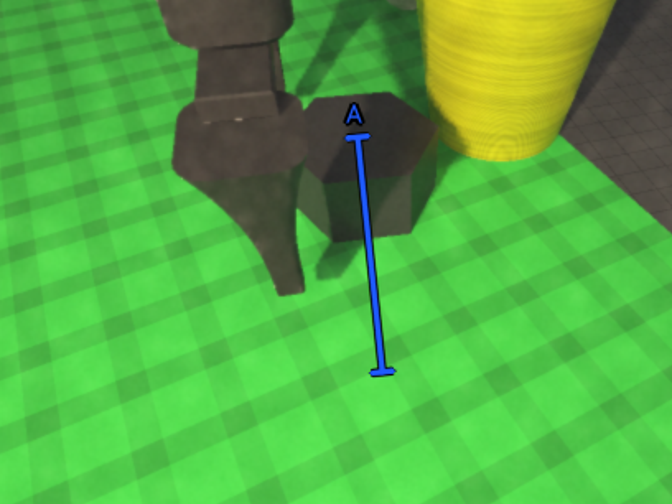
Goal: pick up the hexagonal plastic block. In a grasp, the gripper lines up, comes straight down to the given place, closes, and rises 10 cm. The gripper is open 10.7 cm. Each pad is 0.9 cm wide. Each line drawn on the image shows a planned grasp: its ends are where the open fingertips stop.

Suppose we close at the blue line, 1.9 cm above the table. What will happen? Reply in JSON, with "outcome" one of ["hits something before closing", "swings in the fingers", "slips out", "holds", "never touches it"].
{"outcome": "hits something before closing"}
